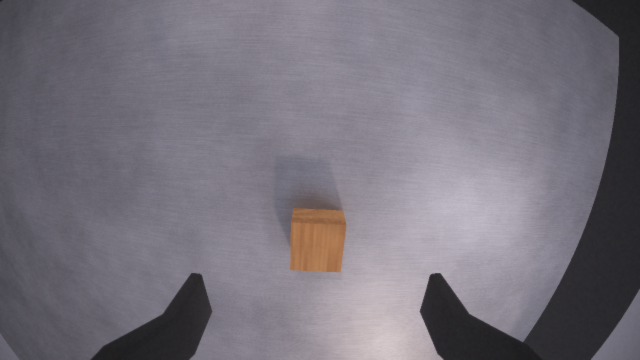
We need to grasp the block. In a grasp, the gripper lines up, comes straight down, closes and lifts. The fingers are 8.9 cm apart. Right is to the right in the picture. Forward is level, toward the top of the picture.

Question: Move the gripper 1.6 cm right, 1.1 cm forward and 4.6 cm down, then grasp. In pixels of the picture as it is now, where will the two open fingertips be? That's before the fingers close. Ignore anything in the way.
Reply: (260, 221) and (427, 220)

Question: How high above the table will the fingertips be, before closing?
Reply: 1.1 cm

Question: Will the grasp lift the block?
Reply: Yes.
